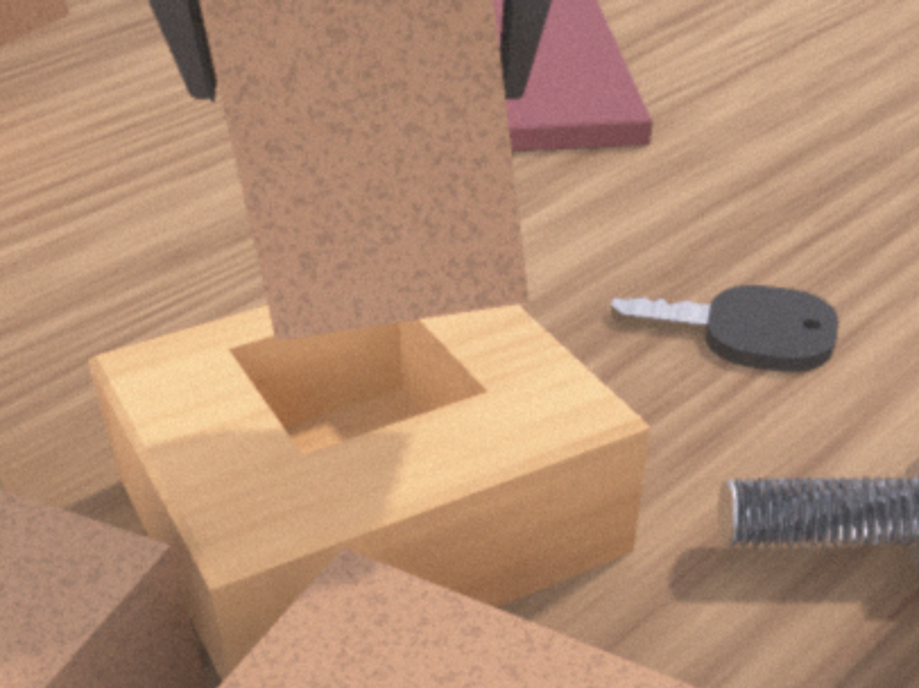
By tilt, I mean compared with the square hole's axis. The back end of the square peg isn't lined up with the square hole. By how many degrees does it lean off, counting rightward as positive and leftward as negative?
-6°
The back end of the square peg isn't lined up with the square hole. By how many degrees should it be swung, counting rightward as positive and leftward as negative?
+6°
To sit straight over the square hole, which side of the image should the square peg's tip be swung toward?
Left
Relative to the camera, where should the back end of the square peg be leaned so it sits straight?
Toward the camera
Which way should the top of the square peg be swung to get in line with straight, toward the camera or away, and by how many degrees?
Toward the camera, 18°
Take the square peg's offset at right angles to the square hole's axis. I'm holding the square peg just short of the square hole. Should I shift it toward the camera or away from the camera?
I should shift it away from the camera.
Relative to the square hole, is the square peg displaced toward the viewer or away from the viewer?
Toward the viewer
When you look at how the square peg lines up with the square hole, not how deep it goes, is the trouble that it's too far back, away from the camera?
No
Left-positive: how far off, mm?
-9 mm
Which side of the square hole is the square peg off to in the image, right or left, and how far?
Right, 9 mm
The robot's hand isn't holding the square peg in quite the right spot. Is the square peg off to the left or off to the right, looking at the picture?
It's off to the right.
